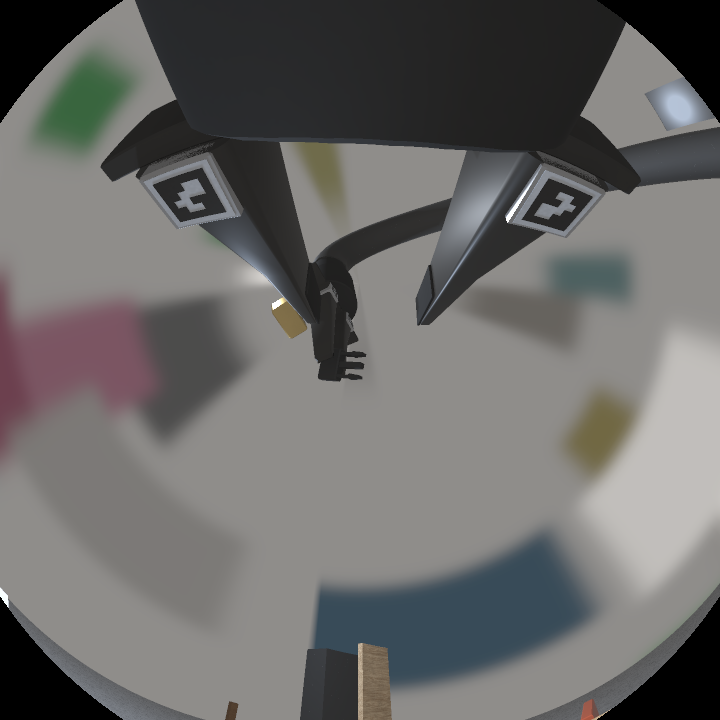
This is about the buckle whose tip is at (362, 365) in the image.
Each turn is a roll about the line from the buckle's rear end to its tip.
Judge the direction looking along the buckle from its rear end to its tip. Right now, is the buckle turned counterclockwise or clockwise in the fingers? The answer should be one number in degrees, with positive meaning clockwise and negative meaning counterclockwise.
27

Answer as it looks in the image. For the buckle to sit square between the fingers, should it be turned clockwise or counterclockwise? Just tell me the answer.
Clockwise
